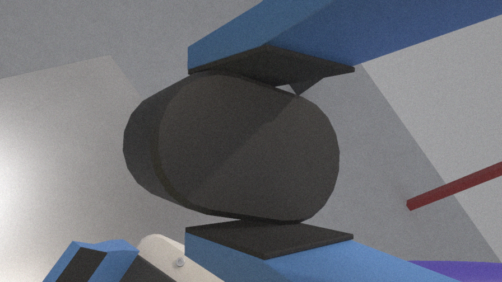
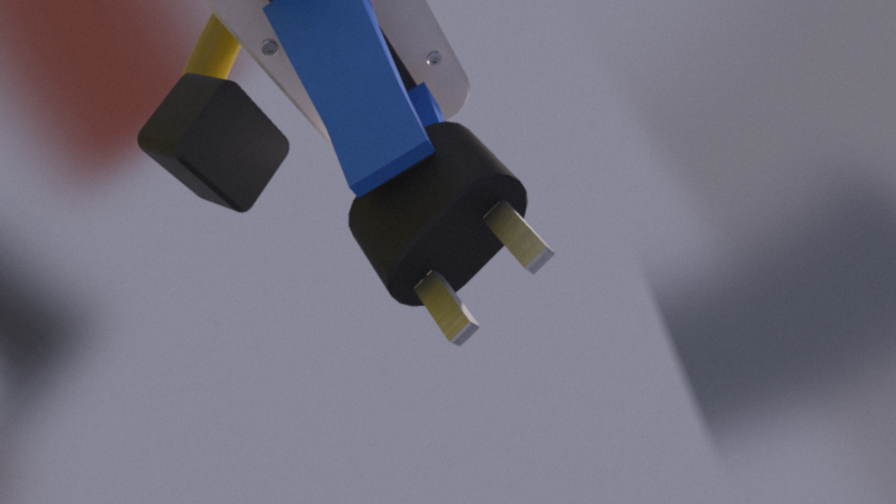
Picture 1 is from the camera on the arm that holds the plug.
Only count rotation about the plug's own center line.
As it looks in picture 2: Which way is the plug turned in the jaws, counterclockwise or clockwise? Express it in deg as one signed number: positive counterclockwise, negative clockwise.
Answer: 11.5
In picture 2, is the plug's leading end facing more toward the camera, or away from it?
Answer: Toward
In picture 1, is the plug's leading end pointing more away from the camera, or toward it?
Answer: Away
